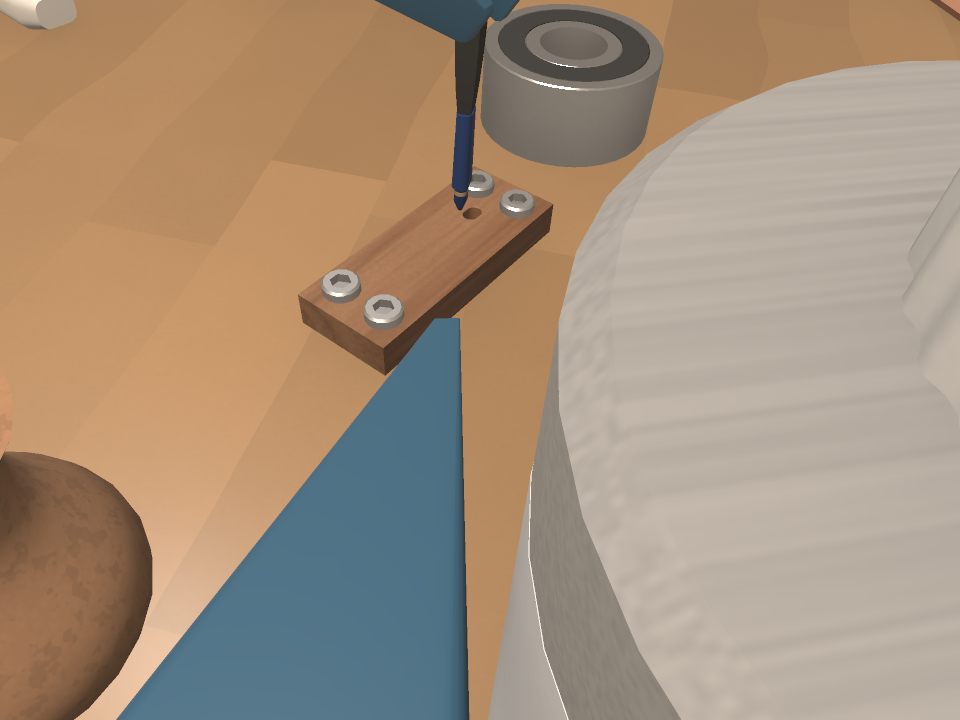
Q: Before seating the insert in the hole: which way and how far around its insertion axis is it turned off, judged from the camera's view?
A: counterclockwise 25°
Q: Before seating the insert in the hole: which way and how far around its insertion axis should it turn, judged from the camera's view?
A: clockwise 25°
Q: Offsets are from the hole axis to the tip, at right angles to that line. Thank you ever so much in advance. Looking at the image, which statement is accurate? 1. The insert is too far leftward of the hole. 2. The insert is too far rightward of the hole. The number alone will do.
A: 1
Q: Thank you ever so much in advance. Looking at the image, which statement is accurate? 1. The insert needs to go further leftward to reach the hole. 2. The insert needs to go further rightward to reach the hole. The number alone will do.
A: 2
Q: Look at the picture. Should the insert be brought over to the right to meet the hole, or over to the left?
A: right
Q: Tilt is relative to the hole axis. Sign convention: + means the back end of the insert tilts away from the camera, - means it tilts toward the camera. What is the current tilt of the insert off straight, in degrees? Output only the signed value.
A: +2
